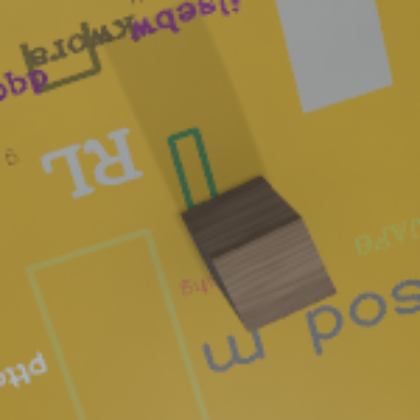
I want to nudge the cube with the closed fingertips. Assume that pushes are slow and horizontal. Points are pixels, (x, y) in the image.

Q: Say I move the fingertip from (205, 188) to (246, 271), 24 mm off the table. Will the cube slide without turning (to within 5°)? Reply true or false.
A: false
